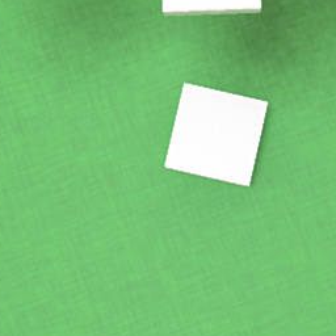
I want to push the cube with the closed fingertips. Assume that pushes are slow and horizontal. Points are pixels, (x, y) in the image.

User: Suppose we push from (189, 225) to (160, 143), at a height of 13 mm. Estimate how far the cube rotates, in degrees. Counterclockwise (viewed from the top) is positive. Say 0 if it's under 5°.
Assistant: -48
